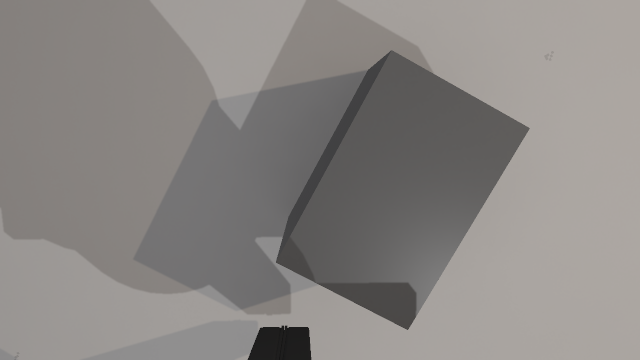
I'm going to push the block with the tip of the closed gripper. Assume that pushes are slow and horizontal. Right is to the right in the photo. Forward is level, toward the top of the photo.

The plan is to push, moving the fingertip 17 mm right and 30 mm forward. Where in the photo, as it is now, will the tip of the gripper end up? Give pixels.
[343, 240]

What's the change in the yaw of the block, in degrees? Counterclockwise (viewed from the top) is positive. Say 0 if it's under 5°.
0
